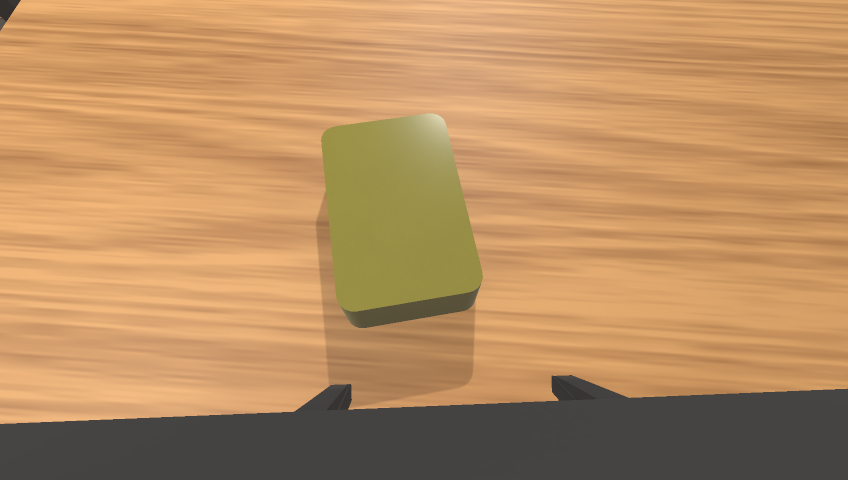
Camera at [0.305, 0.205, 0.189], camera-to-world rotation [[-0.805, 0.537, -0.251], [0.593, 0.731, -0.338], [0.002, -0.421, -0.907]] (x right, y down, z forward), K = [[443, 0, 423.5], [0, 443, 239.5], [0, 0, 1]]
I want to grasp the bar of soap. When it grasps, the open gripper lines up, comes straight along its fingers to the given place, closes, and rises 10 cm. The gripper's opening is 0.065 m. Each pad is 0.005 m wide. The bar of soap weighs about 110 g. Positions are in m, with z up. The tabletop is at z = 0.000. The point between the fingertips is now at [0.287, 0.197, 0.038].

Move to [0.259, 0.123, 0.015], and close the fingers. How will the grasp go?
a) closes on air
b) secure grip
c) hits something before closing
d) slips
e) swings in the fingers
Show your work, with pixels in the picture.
Open fingertips: [324, 217] and [470, 212]
Their height above the table: 0.015 m
Way in: clear.
The fingers overlap it by 0.014 m from their tips.
Width at the pads: 0.058 m
Once gripped, the pads press on it about 10° from head-on.
Weight: about 110 g
Center of mass: [397, 216]
The pads can hold that.
Answer: b
